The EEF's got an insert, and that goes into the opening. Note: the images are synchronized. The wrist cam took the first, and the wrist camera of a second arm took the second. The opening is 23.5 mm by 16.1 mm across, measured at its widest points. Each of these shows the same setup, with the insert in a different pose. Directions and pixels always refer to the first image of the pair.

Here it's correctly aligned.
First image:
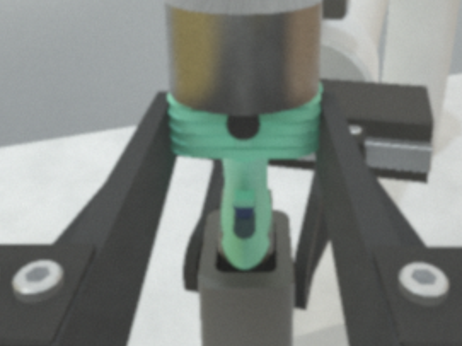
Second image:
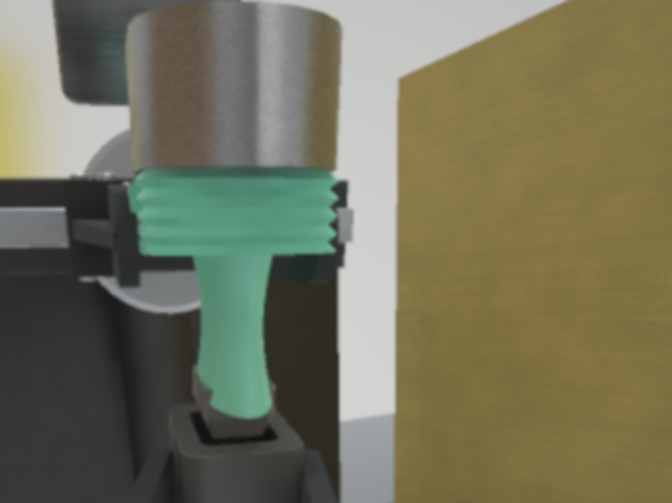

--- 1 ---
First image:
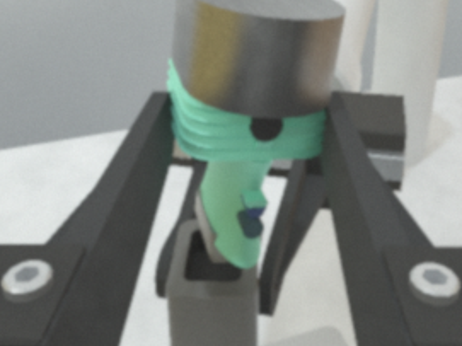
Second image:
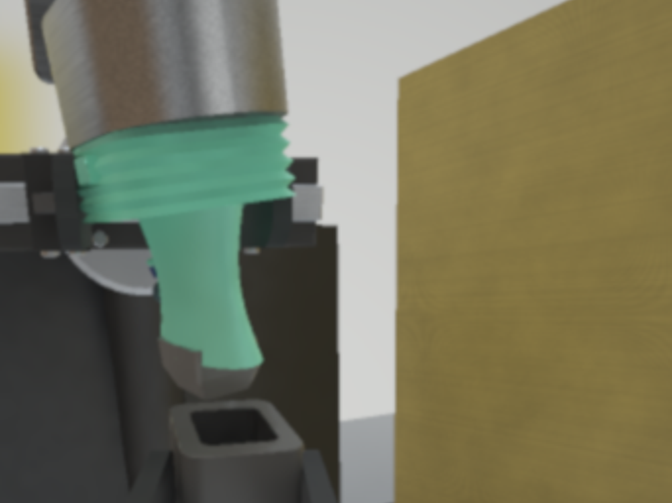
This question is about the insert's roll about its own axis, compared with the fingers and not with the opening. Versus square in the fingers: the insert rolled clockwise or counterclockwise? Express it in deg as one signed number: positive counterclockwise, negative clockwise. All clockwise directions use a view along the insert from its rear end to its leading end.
17
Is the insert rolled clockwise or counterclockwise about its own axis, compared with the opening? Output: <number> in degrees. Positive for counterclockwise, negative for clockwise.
17
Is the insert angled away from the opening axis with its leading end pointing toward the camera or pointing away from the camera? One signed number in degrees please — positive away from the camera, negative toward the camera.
1
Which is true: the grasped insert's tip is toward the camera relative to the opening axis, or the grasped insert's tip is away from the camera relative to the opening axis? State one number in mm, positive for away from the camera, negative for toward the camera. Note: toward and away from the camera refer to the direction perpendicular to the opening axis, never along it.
-5.3
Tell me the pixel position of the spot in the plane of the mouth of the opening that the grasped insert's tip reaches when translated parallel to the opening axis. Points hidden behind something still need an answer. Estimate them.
(225, 264)

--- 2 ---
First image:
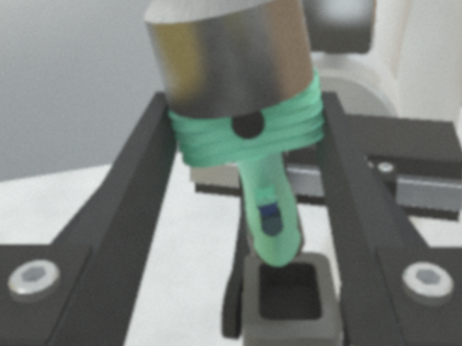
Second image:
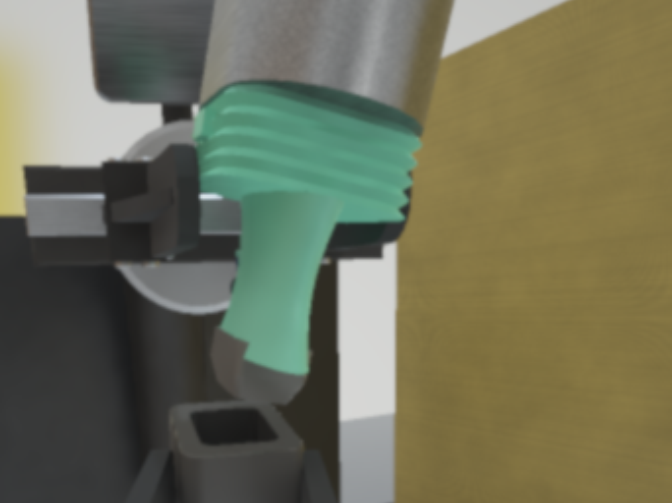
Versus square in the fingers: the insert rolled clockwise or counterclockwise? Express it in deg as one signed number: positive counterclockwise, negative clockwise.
4
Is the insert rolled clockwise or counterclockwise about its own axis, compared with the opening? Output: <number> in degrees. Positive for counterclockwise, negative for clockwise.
4
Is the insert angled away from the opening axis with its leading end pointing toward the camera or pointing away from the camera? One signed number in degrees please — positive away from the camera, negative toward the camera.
4
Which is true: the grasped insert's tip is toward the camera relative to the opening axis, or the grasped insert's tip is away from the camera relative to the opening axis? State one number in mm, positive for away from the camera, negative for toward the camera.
7.8
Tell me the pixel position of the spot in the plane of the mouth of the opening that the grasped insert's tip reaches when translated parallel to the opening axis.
(278, 270)

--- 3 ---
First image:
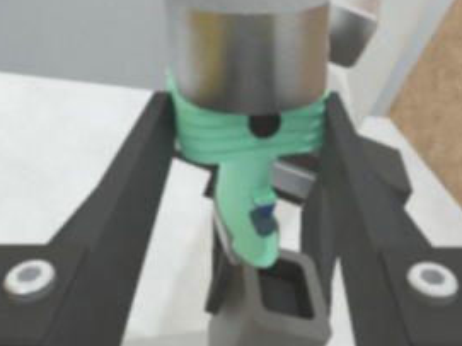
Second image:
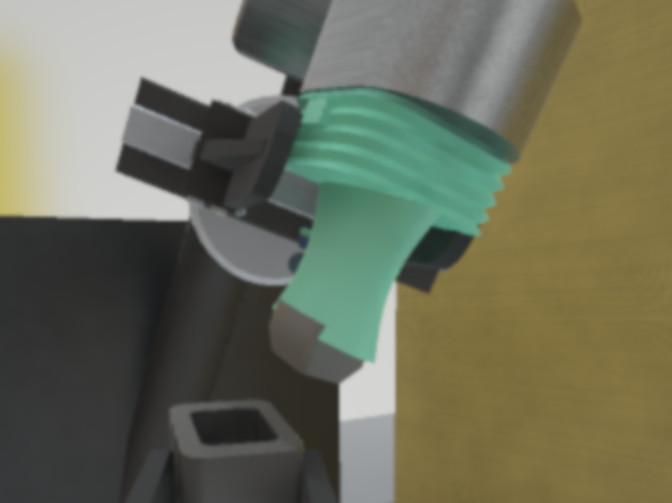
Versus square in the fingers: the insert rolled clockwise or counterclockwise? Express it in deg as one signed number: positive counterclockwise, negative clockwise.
16
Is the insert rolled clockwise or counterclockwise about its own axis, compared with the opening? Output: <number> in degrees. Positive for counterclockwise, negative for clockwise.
10
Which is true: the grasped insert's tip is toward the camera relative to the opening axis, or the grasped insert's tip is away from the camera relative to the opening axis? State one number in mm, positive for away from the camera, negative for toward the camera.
-7.9
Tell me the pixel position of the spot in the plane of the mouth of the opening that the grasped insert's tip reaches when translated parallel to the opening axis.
(230, 275)

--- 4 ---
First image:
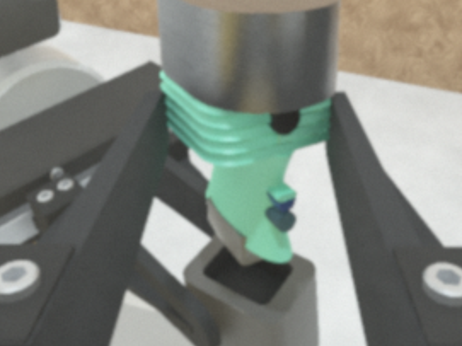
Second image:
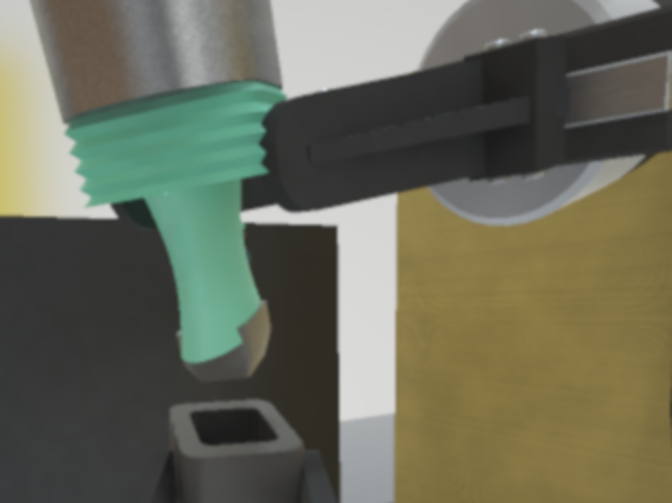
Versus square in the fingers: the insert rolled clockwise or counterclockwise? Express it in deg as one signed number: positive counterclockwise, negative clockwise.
30
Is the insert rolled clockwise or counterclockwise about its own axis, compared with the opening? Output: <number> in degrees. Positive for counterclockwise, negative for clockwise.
-25
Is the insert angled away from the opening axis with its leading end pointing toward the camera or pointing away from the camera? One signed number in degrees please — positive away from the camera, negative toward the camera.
-9
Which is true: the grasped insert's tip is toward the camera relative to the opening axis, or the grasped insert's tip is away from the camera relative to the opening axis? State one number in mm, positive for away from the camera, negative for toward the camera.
-1.8
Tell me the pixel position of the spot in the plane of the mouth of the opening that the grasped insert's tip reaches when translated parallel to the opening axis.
(250, 274)

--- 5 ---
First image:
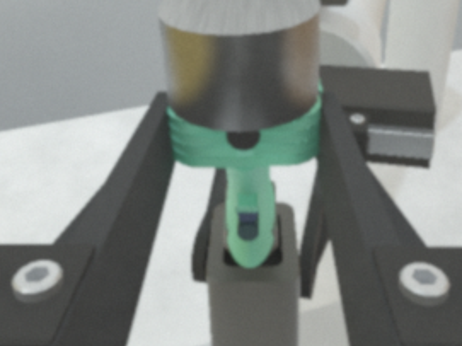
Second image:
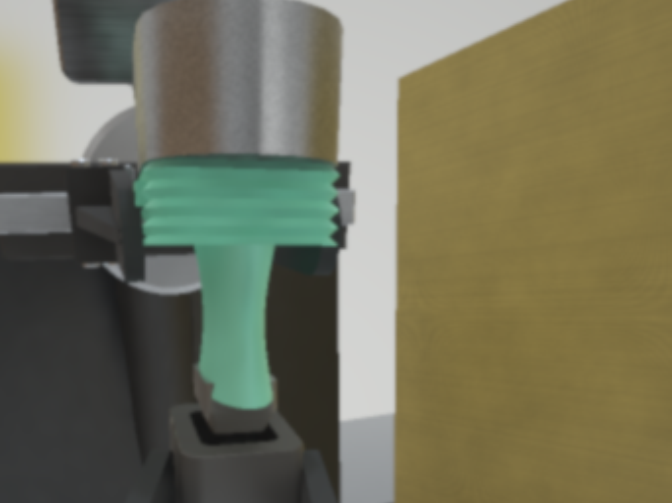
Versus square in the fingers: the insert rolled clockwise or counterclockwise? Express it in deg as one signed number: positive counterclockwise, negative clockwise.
0
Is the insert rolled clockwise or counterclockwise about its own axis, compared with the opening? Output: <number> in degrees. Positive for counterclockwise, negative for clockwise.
0
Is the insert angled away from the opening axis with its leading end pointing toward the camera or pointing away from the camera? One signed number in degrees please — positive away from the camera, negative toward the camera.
3
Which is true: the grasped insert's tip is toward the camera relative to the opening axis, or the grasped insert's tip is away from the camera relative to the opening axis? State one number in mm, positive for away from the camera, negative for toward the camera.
0.1
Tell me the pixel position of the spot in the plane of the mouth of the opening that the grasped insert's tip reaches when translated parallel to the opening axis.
(252, 237)
